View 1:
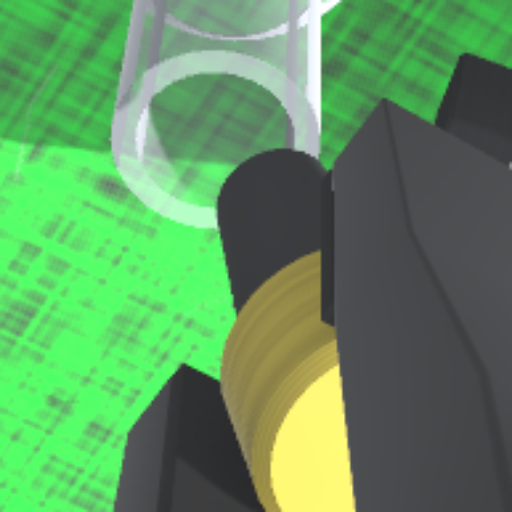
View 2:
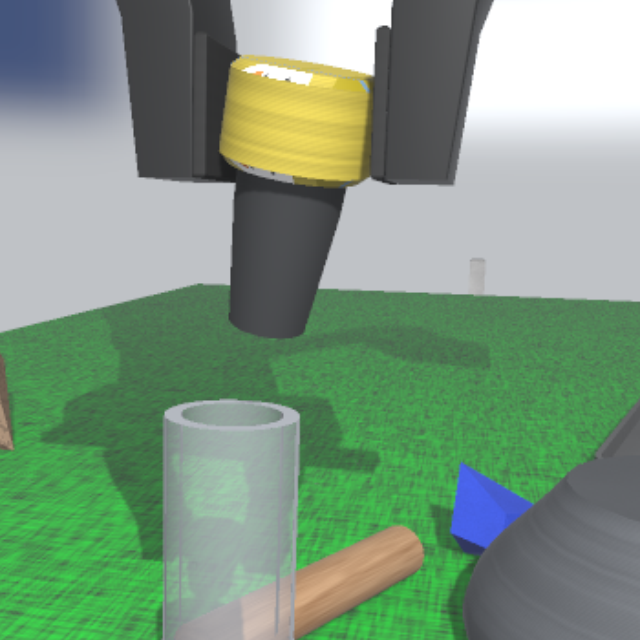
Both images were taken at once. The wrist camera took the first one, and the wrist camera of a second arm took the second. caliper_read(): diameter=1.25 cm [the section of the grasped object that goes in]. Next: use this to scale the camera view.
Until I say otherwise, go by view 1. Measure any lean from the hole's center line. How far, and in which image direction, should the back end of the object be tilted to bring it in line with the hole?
15° to the left
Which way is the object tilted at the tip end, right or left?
Left
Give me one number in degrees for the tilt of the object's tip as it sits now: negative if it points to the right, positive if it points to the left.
+15°
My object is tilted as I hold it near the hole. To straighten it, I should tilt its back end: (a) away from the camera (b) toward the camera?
a
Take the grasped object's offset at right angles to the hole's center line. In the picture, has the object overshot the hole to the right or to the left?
It has overshot to the right.
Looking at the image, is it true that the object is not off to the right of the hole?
No
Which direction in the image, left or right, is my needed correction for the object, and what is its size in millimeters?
Left, 5.1 mm
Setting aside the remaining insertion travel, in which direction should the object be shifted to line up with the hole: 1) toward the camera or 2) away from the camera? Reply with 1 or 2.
2
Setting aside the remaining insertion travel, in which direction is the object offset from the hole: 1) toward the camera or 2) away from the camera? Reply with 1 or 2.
1
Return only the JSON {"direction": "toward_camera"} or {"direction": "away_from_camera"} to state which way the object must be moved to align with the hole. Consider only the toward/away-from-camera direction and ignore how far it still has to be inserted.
{"direction": "away_from_camera"}
